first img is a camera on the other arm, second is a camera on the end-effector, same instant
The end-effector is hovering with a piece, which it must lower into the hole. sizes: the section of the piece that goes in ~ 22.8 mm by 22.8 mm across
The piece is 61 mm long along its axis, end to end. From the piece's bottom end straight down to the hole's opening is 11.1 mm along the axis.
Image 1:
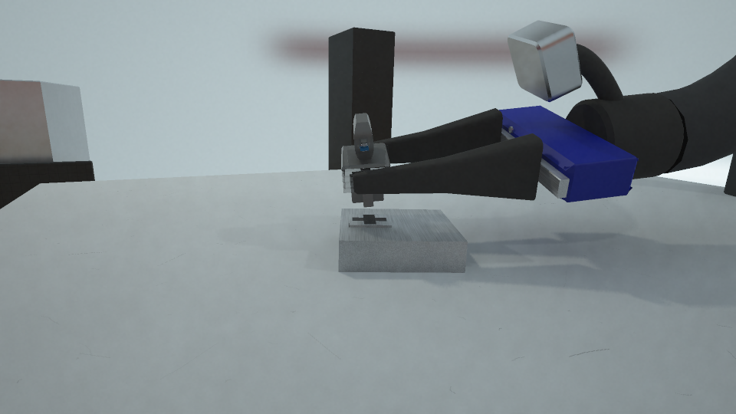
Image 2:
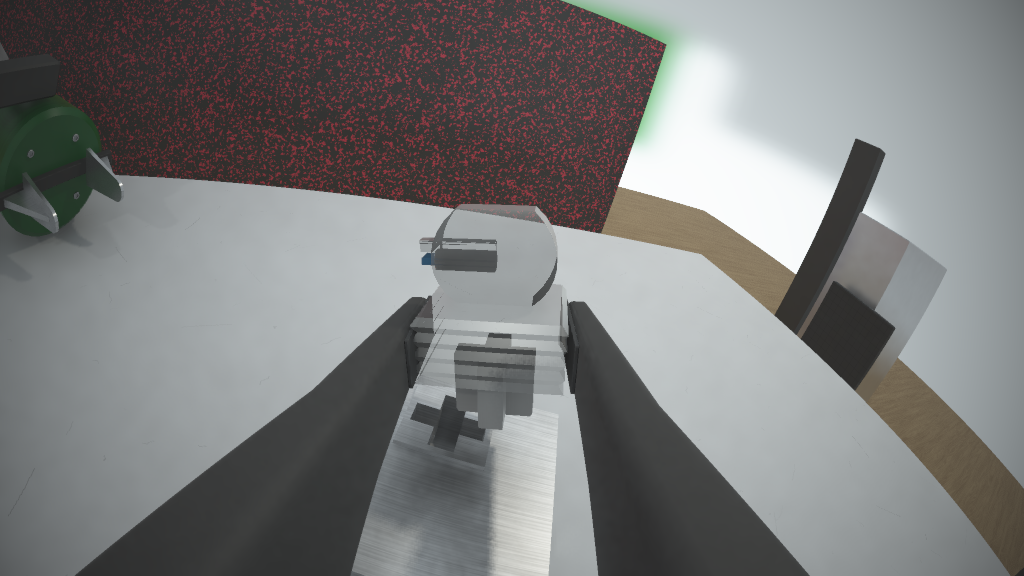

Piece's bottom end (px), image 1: (367, 199)
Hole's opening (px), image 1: (369, 219)
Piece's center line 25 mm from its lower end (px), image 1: (365, 168)
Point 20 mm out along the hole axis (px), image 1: (370, 191)
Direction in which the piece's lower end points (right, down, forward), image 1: [0.07, 0.87, 0.49]
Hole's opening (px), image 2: (449, 421)
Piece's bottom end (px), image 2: (495, 407)
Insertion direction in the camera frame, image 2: [-0.26, 0.85, 0.46]
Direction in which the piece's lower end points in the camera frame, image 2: [-0.02, 0.93, 0.36]
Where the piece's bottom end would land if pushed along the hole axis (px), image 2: (487, 431)
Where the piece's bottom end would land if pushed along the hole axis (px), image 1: (367, 214)

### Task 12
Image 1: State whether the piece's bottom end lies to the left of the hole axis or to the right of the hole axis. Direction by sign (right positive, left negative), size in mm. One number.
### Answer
-1.5

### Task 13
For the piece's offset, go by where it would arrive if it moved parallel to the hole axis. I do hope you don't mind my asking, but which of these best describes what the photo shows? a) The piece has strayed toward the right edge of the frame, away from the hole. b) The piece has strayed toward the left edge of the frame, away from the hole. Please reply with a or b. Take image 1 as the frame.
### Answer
b

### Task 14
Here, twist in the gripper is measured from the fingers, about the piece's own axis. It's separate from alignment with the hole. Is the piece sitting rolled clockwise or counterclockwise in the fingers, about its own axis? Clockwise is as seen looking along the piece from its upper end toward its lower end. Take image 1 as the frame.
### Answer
Clockwise

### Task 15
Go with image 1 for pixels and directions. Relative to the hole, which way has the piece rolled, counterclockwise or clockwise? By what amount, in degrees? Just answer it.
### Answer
0 deg

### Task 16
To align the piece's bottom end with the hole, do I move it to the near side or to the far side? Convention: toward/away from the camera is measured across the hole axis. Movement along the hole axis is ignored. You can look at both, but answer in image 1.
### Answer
Near side

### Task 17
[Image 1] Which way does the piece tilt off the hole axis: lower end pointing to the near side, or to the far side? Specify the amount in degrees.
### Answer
15 deg to the far side

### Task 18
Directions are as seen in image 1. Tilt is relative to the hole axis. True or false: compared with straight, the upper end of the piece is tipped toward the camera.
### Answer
True

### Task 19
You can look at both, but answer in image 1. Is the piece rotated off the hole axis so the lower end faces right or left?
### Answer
Right

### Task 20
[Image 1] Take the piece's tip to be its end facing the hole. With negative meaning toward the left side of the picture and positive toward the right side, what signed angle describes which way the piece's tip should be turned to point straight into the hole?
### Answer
-5°

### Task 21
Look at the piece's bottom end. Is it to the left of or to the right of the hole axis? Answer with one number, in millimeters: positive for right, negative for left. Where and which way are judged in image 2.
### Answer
12.5

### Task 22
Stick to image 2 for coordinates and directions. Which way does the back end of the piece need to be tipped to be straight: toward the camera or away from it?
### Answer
The back end needs to be tipped toward the camera.

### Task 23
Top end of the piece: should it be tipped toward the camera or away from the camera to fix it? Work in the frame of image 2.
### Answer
toward

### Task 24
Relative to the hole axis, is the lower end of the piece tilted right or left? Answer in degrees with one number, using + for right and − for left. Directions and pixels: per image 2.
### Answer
15
